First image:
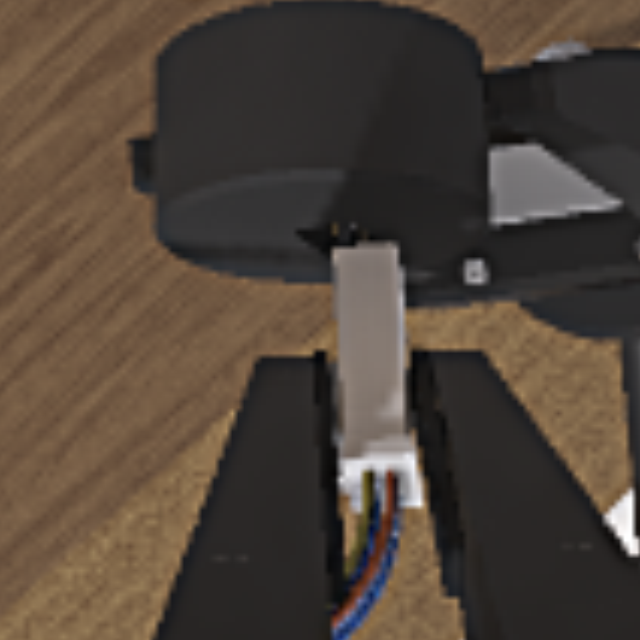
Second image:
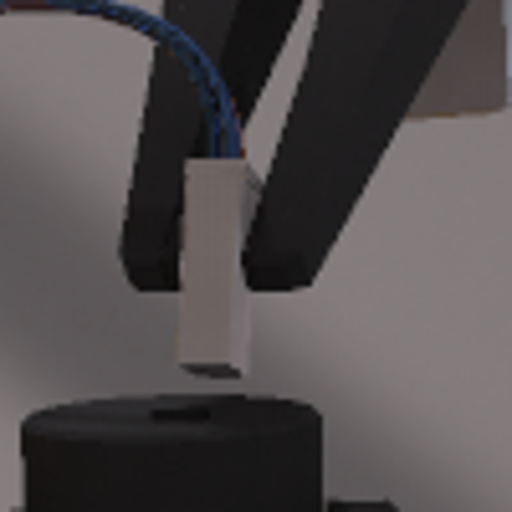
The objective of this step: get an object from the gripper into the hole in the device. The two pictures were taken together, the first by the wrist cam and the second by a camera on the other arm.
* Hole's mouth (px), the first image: (342, 242)
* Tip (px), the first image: (368, 271)
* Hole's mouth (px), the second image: (181, 415)
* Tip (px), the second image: (211, 372)
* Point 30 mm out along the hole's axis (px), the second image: (175, 190)
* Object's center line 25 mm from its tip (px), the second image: (225, 192)
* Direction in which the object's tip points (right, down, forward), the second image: [-0.08, 1.00, -0.05]
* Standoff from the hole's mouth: 5.3 mm
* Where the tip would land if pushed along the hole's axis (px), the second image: (212, 410)
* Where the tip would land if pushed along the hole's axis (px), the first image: (367, 229)
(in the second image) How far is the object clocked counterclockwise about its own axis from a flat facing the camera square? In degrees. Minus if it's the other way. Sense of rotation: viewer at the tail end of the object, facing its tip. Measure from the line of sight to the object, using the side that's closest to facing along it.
-13
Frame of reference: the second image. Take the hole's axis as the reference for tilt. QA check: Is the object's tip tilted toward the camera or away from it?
The tip is tilted 13° toward the camera.
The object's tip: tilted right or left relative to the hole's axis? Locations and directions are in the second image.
Left
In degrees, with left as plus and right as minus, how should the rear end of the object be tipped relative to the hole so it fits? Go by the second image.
+6°
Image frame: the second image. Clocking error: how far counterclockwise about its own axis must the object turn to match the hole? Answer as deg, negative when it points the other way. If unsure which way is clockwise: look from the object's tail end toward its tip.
17
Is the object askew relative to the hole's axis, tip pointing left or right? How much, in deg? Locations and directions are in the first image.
Left, 1°
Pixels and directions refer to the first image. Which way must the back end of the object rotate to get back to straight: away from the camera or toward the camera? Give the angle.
Away from the camera, 14°
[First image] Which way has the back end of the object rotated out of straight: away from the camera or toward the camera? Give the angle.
Toward the camera, 14°
